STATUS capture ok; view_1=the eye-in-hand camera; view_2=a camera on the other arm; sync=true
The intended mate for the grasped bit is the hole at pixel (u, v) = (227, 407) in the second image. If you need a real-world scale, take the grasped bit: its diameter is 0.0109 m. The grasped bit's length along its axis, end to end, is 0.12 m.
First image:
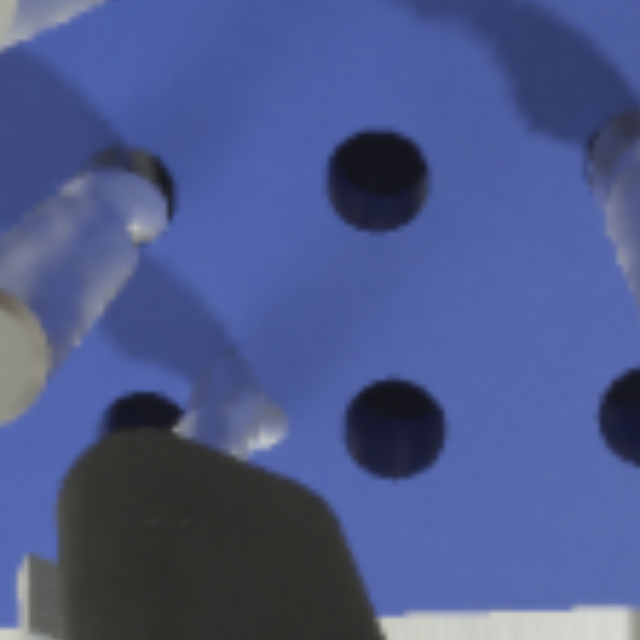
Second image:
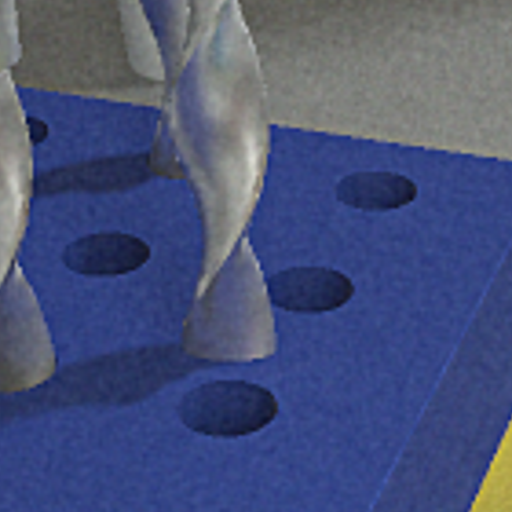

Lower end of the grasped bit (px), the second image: (228, 349)
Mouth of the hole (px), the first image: (144, 441)
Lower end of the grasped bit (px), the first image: (243, 399)
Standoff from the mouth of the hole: 0.1 mm
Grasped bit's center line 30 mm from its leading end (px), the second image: (217, 107)
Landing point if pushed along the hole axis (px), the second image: (228, 350)
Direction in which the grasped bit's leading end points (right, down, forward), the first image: [0.17, -0.15, 0.97]
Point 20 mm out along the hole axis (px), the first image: (121, 485)
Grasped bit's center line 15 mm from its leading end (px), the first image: (231, 429)
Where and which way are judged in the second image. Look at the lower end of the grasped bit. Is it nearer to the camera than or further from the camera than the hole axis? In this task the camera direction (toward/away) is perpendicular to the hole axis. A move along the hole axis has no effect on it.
Further
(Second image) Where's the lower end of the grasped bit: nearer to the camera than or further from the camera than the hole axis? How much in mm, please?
Further, 11.7 mm
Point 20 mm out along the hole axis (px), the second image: (219, 247)
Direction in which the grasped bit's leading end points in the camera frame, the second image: [0.00, 0.79, 0.61]
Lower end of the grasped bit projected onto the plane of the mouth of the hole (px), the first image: (243, 398)
